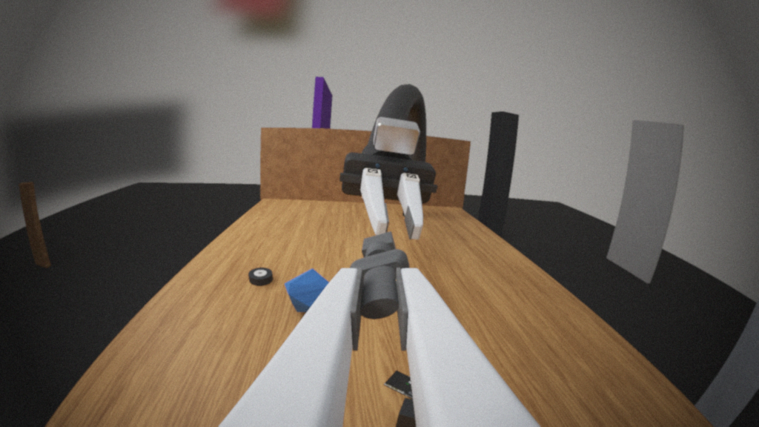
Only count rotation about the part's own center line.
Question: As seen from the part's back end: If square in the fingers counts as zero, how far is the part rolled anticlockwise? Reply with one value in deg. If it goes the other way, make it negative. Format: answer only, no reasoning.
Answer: 16
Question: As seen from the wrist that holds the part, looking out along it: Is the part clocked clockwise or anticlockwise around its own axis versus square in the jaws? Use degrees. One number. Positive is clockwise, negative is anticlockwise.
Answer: -16
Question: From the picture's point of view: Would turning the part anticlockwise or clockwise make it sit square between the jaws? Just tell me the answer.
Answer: Clockwise
